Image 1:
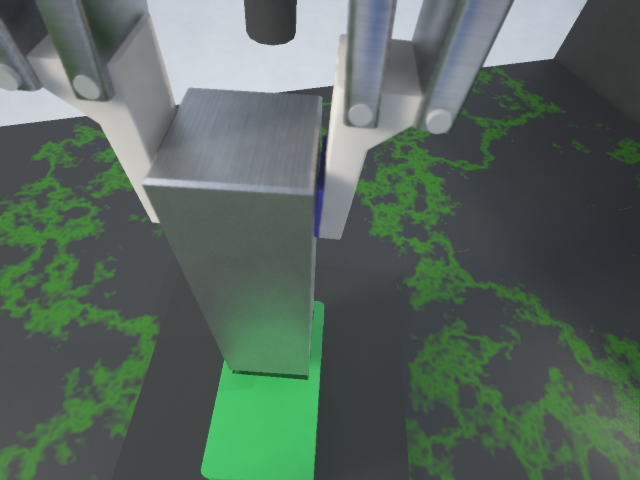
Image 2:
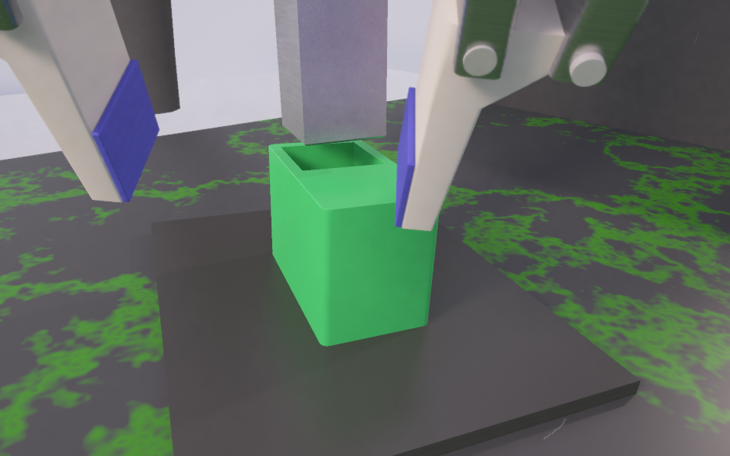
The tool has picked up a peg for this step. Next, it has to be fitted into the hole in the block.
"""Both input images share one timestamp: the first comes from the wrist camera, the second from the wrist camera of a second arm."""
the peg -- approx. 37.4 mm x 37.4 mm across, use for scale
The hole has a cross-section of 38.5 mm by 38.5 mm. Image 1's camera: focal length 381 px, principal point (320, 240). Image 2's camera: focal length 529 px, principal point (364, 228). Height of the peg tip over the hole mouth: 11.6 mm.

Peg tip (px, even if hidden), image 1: (274, 336)
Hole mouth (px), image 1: (275, 340)
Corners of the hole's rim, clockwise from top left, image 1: (245, 304), (314, 310), (308, 380), (232, 373)
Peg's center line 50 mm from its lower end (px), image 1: (266, 285)
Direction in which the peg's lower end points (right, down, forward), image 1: [-0.03, 0.60, 0.80]
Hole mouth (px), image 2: (330, 155)
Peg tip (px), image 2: (332, 132)
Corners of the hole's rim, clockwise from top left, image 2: (280, 147), (353, 142), (384, 163), (302, 170)
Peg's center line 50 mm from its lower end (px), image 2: (328, 15)
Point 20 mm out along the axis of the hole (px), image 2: (331, 112)
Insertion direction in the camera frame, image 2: [-0.04, 0.91, 0.41]
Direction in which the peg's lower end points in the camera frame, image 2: [0.00, 0.91, 0.42]
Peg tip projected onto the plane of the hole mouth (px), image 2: (331, 156)
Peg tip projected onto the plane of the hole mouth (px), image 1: (274, 344)
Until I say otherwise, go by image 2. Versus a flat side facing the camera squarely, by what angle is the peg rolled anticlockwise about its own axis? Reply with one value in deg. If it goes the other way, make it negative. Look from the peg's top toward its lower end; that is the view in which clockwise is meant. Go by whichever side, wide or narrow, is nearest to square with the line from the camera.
19
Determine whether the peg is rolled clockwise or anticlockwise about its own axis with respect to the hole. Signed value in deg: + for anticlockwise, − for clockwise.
0
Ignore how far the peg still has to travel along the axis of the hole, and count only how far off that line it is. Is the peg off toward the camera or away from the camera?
toward the camera
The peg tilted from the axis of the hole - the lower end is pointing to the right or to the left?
Right
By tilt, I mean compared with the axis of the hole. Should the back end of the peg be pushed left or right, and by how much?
Right, 3°
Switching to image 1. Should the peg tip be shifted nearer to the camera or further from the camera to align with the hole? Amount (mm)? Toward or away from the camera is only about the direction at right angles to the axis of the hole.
Further, 2.4 mm
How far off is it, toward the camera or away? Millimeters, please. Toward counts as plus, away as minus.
+2.4 mm
